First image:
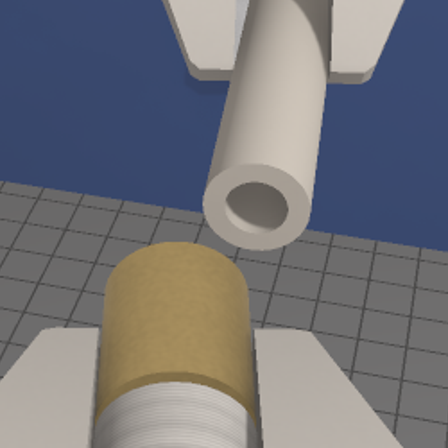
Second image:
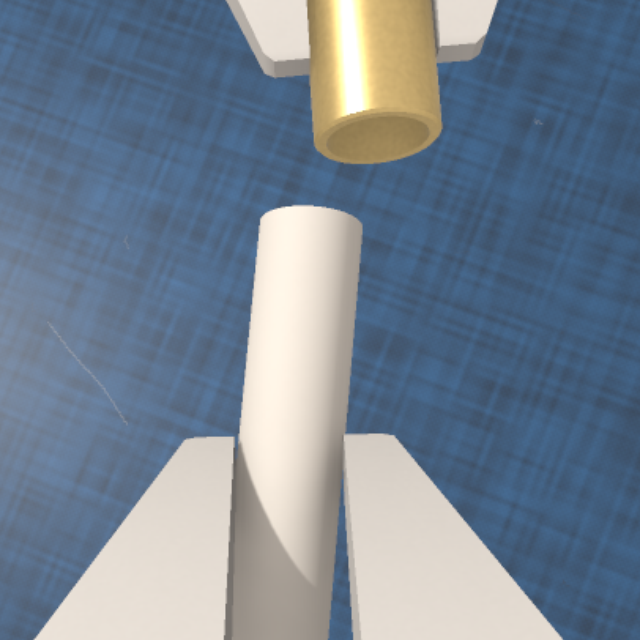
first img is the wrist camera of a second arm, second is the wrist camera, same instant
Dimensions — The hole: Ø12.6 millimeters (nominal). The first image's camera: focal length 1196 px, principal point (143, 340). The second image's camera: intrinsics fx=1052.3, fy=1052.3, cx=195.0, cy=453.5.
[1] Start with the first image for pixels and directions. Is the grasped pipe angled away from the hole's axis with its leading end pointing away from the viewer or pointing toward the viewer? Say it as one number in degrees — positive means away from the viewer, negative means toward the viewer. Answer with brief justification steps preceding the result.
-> Leading end at (256, 208)
30 mm back along its center line: (280, 70)
If it were straight, that would be at (246, 72)
The difference has a component of 1.3 px toward the viewer
At about 6.74 px/mm, that's 1.3 / 6.74 = 0.2 mm
Its back end leans asin(0.2 / 30) = 0° that way
Answer: 0
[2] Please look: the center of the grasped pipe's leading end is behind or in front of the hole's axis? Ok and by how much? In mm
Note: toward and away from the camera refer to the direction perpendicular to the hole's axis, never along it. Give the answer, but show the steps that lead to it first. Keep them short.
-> The first image: leading end at (256, 208), hole at (176, 296)
The second image: leading end at (311, 225), hole at (377, 139)
Let g be the gap along the axis, d the offset away from the first image's camera, and s the offset to the right in the first image
s ≈ 9.1 mm
In the first image it looks 10.0 mm out along the axis: 0.65 g - 0.76 d + 0.04 s = 10.0
In the second image it looks 8.8 mm out along the axis: 0.92 g + 0.4 d - 0.07 s = 8.8
Solving: g = 11.5 mm, d = -2.8 mm
Answer: 2.8 mm in front
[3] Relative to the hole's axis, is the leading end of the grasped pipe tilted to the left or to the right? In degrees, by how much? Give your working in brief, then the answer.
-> Leading end at (256, 208)
30 mm back along its center line: (280, 70)
If it were straight, that would be at (246, 72)
The difference has a component of 34.5 px to the right
At about 7.65 px/mm, that's 34.5 / 7.65 = 4.5 mm
Its back end leans asin(4.5 / 30) = 9° that way, so its leading end points to the left
Answer: 9 degrees left
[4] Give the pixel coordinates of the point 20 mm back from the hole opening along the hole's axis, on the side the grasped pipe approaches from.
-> (177, 188)
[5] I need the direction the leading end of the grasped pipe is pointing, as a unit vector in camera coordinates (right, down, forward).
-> [-0.17, 0.68, -0.71]
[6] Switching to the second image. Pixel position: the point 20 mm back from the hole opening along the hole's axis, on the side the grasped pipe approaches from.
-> (389, 296)
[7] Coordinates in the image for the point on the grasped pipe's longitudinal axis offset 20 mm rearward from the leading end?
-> (296, 389)
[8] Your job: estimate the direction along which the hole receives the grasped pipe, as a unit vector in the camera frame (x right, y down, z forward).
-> [-0.05, -0.99, 0.14]
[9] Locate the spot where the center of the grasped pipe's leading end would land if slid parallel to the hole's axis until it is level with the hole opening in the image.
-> (305, 133)
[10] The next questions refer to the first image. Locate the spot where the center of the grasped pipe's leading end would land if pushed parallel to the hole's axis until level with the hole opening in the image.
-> (260, 272)
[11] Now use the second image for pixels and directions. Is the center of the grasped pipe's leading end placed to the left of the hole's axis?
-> Yes
